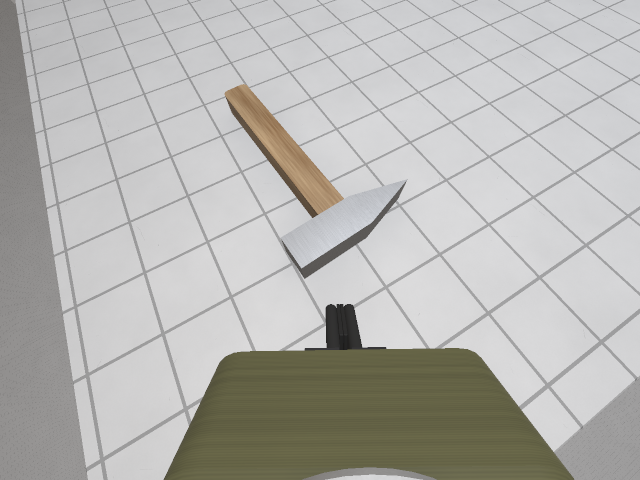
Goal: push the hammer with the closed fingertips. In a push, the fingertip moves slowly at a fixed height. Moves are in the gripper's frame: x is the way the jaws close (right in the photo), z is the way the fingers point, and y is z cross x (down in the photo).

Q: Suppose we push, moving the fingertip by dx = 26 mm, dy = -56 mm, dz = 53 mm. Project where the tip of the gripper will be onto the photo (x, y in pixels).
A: (367, 215)

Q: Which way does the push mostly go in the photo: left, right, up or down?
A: up

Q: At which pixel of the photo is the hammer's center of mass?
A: (333, 220)

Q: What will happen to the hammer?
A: It slides, and turns counterclockwise by about 10° (seen from above).
